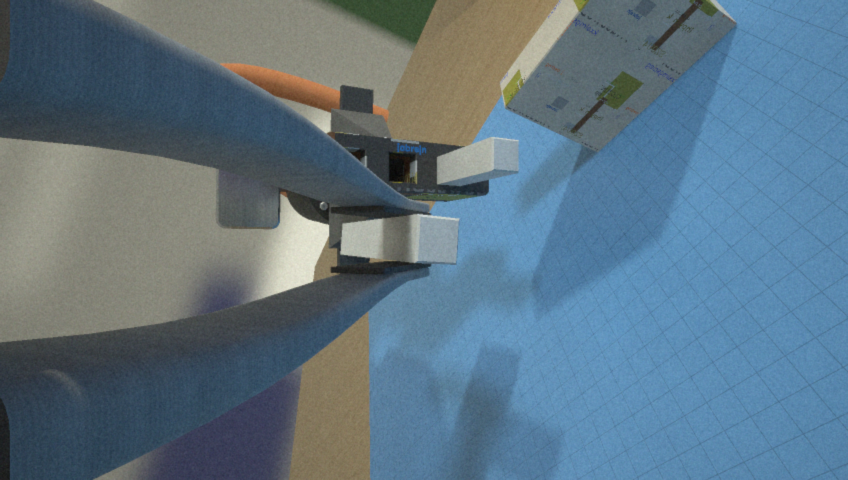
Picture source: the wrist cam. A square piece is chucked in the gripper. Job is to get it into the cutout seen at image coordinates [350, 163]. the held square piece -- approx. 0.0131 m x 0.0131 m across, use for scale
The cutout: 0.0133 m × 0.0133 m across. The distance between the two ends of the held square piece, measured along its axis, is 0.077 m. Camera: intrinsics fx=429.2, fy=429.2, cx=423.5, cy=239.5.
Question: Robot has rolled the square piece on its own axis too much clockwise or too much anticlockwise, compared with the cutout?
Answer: clockwise
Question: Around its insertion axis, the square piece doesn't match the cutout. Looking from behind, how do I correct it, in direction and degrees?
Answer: Counter-clockwise by 4°
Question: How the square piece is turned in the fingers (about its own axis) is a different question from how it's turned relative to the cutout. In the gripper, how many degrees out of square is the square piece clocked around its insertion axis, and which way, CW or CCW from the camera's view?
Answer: 4° CW
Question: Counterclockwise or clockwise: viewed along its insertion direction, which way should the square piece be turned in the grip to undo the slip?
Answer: It should be turned counterclockwise in the grip.
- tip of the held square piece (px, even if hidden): (356, 240)
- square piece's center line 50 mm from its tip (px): (400, 240)
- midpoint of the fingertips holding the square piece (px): (409, 239)
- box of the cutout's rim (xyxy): [335, 146, 365, 179]
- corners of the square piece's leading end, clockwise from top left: (343, 225), (369, 227), (368, 254), (341, 252)
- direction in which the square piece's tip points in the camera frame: [-0.44, 0.00, 0.90]
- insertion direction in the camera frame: [-0.44, 0.00, 0.90]
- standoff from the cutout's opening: 1.2 mm
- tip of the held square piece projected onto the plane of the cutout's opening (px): (355, 240)
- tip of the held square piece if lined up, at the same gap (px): (351, 163)
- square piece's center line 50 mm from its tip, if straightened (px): (400, 240)
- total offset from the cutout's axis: 33.4 mm
